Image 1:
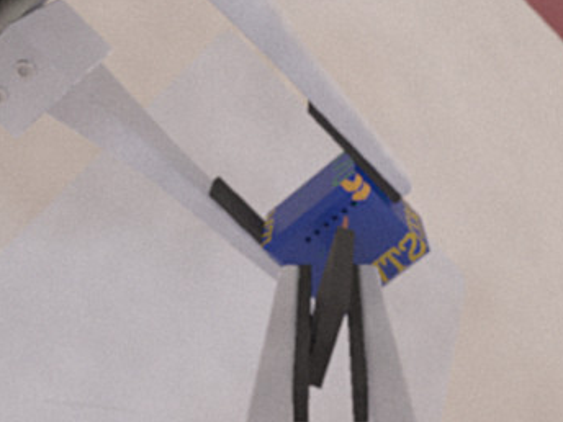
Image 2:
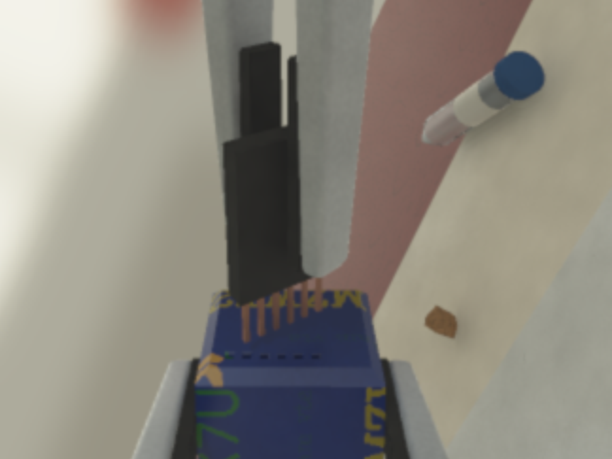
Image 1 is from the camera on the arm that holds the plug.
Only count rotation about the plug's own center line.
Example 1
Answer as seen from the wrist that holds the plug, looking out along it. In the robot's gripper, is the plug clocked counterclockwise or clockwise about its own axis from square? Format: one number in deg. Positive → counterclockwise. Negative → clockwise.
-17
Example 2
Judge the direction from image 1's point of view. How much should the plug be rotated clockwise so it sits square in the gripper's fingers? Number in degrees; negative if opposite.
-17
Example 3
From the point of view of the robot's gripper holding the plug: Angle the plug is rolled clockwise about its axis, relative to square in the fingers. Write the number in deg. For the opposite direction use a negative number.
+17
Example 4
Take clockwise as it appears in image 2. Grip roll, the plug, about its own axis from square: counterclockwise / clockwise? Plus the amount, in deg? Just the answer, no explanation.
17 deg clockwise
